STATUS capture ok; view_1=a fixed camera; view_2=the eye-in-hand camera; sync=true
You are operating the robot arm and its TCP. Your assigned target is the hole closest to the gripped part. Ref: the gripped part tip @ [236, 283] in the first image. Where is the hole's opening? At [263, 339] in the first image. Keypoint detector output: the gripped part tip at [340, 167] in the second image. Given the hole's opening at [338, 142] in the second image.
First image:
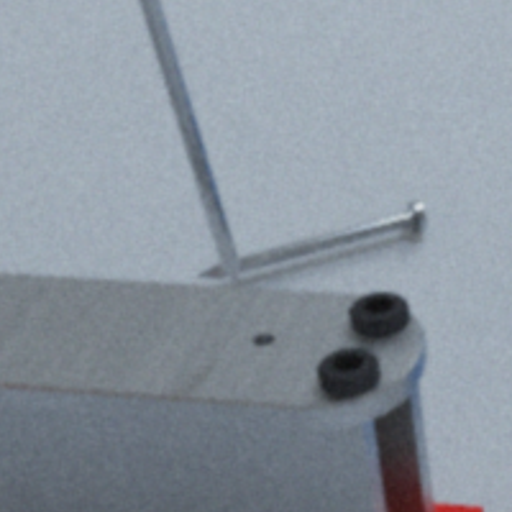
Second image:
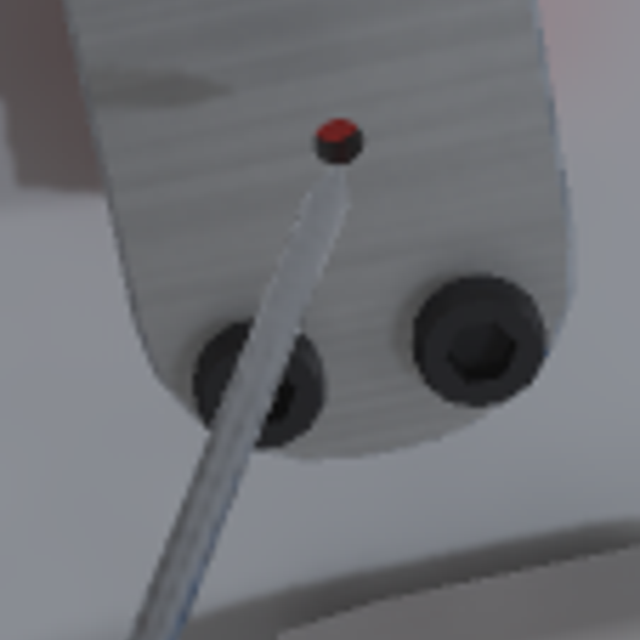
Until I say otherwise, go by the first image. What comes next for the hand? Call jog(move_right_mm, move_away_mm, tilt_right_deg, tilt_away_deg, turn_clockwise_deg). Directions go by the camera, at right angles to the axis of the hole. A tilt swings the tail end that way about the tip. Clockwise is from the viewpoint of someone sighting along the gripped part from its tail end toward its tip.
jog(1.8, -0.7, 5, 15, 0)
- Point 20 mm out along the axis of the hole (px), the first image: [235, 165]
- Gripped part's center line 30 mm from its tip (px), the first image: [167, 58]
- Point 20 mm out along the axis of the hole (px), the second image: [375, 341]
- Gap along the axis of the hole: 6.6 mm
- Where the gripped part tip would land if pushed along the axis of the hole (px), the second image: [328, 105]
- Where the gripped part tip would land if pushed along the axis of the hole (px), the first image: [245, 339]
